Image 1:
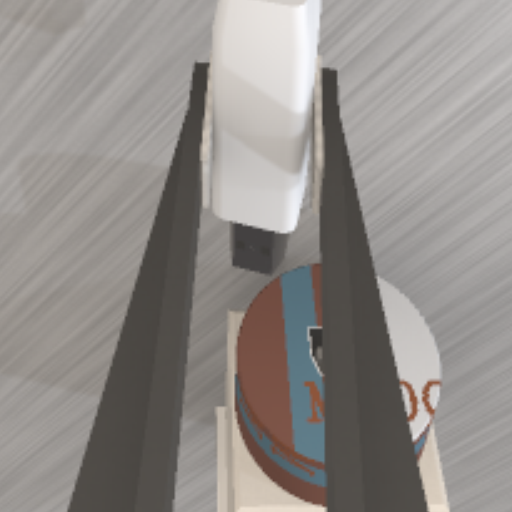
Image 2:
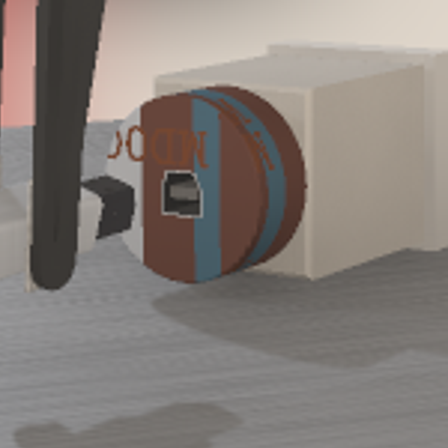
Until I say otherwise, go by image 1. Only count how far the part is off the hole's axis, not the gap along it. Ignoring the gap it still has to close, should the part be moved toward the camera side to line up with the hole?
No

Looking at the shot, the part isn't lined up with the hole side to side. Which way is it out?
Left

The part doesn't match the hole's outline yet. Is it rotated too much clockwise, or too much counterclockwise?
It's rotated too much clockwise.

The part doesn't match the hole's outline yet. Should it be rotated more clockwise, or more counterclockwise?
It should be rotated more counterclockwise.

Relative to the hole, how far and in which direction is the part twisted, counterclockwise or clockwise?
It's twisted 16° clockwise.
